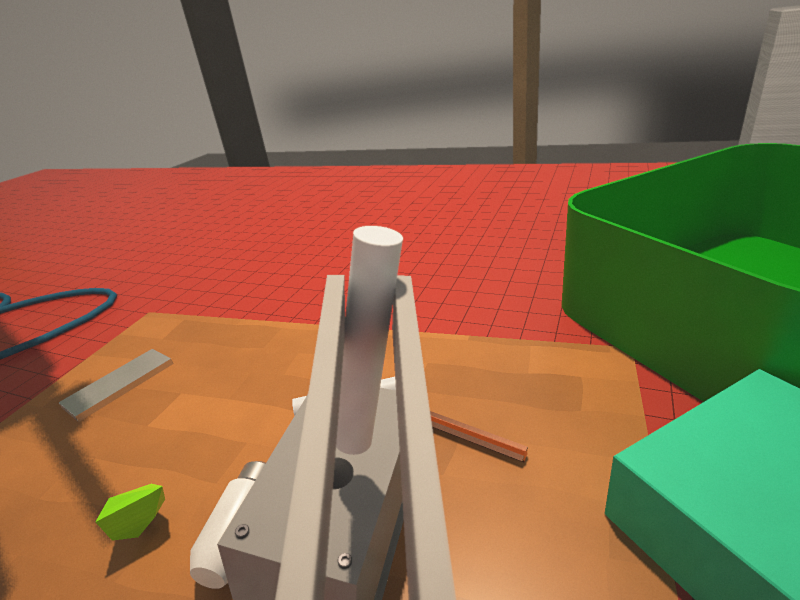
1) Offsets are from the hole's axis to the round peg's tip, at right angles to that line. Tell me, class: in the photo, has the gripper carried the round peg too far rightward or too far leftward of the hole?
It has carried it too far rightward.
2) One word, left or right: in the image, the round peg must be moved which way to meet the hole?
left
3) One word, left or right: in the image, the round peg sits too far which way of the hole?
right
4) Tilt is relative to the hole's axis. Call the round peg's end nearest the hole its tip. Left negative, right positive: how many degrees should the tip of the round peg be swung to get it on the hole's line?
6°
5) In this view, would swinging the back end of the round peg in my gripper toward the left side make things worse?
No
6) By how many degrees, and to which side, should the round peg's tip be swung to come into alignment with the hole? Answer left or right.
6 degrees, right
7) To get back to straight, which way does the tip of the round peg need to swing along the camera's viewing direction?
Away from the camera
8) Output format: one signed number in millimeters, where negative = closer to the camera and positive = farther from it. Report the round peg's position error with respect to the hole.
-1.4
